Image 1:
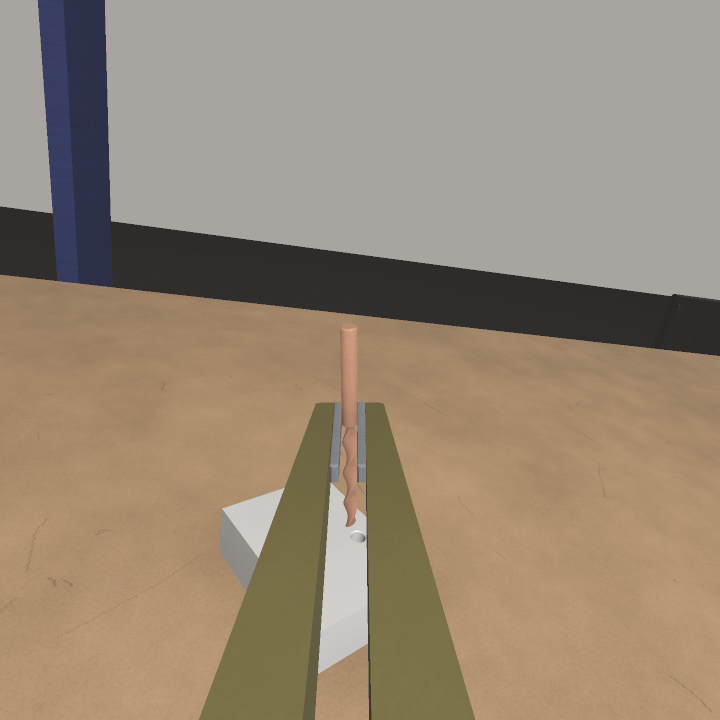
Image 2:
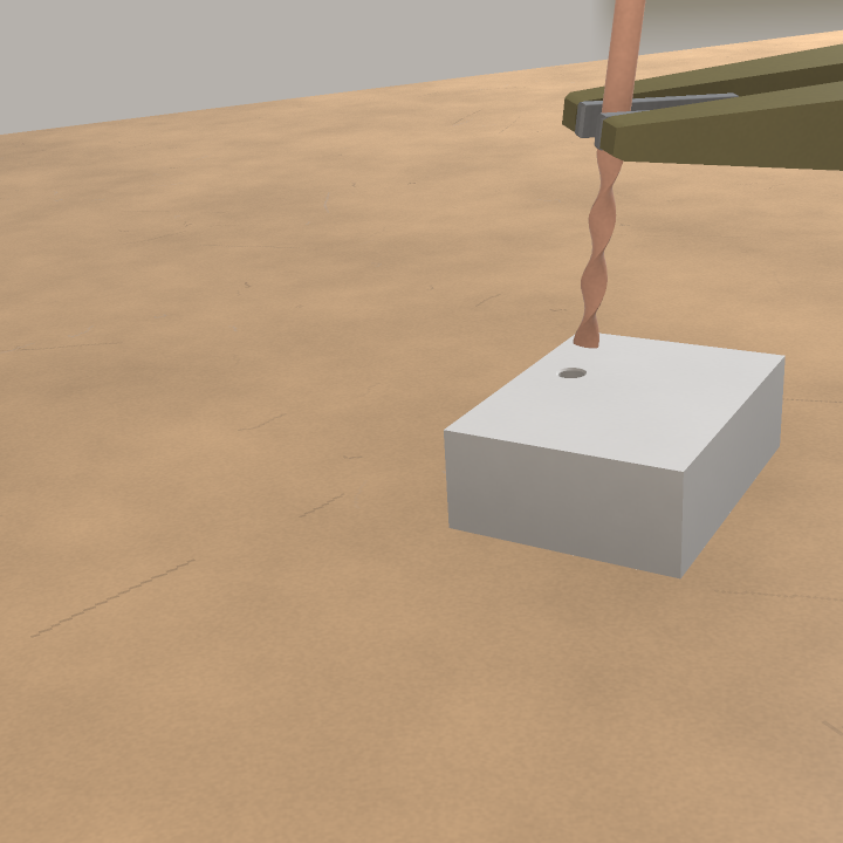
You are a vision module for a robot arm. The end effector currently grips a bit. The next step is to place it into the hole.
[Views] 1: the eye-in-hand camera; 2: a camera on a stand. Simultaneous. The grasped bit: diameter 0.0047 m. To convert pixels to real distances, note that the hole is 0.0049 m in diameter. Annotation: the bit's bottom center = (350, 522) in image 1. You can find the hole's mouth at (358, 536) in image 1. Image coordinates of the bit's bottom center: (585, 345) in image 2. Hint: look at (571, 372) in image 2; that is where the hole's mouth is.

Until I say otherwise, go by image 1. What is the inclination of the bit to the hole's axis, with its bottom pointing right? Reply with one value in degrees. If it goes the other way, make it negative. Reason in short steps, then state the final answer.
Bottom at (350, 522)
50 mm back along its center line: (349, 388)
If it were straight, that would be at (377, 386)
The difference has a component of 26.6 px left
At about 3.52 px/mm, that's 26.6 / 3.52 = 7.6 mm
Its rear end leans asin(7.6 / 50) = 9° that way, so its bottom points right
Answer: +9
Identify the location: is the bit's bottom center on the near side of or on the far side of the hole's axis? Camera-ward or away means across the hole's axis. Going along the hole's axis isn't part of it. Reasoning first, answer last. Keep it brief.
Image 1: bottom at (350, 522), hole at (358, 536)
Image 2: bottom at (585, 345), hole at (571, 372)
Let g be the gap along the axis, d the offset away from image 1's camera, and s the offset to the right in image 1
s ≈ -3.2 mm
In image 1 it looks 3.6 mm out along the axis: 0.75 g + 0.66 d + 0.01 s = 3.6
In image 2 it looks 5.0 mm out along the axis: 0.94 g - 0.12 d + 0.33 s = 5.0
Solving: g = 6.2 mm, d = -1.6 mm
Answer: near side
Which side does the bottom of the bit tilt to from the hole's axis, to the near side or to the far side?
far side
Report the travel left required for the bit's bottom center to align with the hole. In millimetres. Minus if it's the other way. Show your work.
Bottom at (350, 522), hole at (358, 536)
Gap along the axis ≈ 6.2 mm
Pushed straight in, it lands at (347, 537)
Its miss has a component of 9.8 px left
Scale that way ≈ 3.04 px/mm
Offset = 9.8 / 3.04 = 3.2 mm
Answer: -3.2
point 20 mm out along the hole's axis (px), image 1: (368, 487)
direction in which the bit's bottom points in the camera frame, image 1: [0.00, 0.89, 0.45]
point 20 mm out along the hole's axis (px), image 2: (570, 267)
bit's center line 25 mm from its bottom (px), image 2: (602, 212)
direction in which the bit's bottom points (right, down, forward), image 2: [-0.05, 0.87, 0.50]
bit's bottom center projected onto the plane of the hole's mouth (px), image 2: (585, 377)
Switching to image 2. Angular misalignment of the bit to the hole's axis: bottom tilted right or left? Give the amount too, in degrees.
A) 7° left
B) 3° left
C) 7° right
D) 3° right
A
